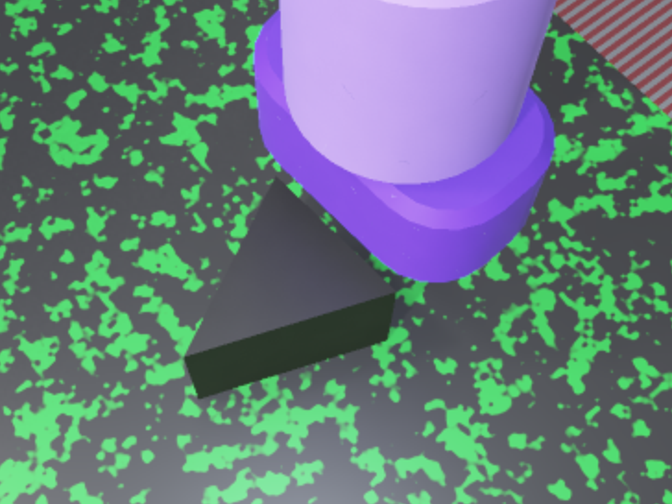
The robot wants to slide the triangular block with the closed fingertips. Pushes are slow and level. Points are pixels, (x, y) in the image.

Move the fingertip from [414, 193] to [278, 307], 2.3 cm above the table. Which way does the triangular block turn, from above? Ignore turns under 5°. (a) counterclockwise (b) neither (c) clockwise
b
